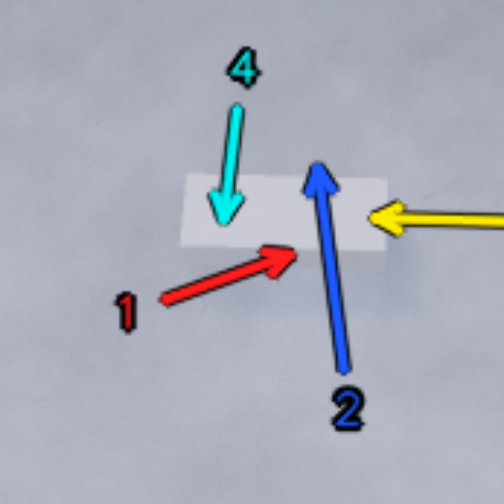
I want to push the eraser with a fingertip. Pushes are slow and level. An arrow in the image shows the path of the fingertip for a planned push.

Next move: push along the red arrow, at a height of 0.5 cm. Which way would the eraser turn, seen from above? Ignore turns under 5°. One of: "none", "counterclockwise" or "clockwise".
none
